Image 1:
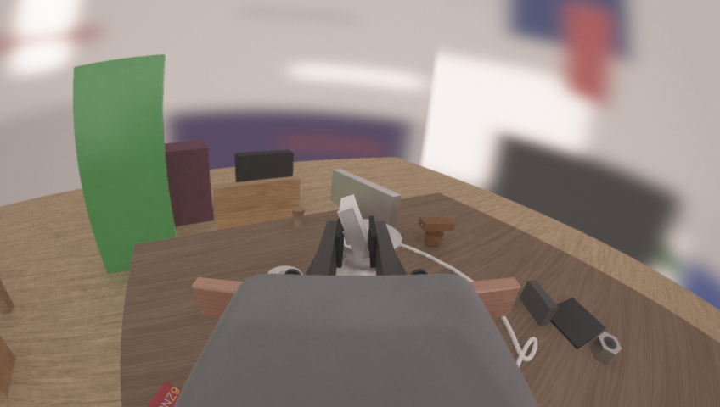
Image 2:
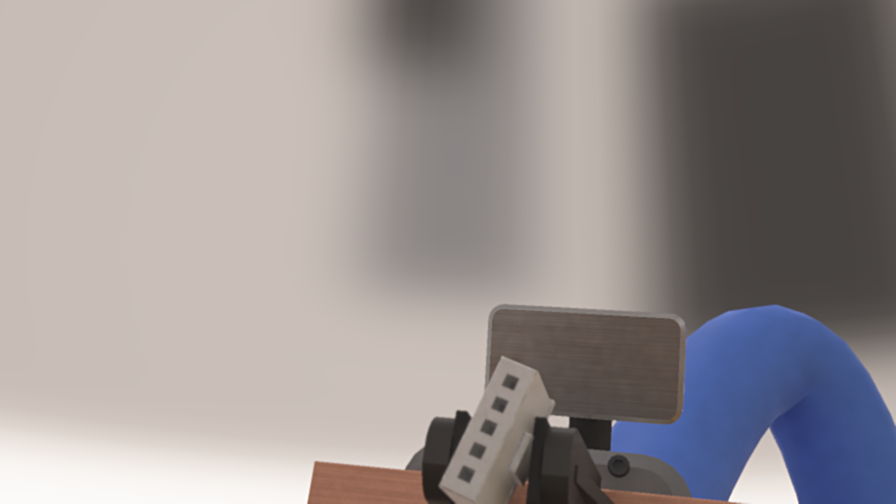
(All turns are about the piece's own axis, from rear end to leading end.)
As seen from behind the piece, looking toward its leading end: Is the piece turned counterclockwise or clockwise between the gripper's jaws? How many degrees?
counterclockwise, 18.8 deg
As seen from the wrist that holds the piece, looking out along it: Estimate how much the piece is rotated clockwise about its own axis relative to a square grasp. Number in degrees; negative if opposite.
-18.8
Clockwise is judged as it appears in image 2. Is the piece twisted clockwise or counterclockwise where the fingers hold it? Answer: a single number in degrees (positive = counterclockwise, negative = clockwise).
-18.8
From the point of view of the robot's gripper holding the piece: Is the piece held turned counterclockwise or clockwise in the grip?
counterclockwise
